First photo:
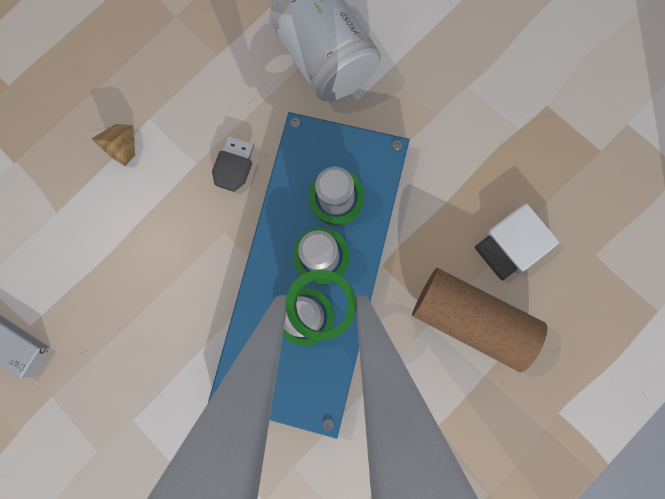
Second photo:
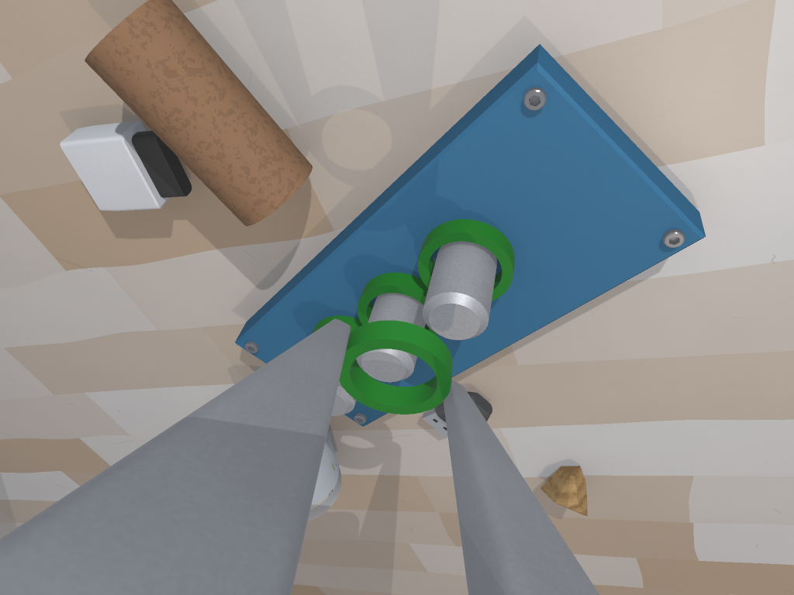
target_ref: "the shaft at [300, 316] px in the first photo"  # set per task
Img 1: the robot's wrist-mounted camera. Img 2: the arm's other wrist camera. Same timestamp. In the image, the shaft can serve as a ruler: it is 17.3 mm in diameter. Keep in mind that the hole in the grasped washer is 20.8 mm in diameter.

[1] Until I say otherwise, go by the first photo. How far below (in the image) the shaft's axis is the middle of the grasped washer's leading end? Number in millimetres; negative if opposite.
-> -4.5
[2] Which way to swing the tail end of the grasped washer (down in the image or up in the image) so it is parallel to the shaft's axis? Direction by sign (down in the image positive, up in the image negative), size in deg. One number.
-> -2
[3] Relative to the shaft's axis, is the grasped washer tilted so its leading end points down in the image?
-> no
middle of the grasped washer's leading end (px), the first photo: [322, 304]
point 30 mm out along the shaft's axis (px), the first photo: [290, 315]
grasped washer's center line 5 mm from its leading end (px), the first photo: [320, 304]
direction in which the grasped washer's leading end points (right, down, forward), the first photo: [0.10, 0.10, 0.99]
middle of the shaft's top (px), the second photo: [454, 322]
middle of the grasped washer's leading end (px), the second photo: [397, 359]
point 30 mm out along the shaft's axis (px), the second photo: [434, 417]
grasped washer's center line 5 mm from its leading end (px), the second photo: [394, 375]
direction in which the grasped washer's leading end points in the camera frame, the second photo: [0.15, -0.67, 0.73]
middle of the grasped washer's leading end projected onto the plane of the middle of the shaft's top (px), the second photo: [410, 314]
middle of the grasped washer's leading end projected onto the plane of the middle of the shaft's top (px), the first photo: [324, 305]
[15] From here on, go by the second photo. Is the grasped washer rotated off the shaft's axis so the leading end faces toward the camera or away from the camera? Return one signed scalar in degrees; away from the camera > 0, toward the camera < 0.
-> 1
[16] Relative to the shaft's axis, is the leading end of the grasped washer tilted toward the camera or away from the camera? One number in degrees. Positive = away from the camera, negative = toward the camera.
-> 1
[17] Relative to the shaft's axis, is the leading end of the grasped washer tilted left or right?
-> left
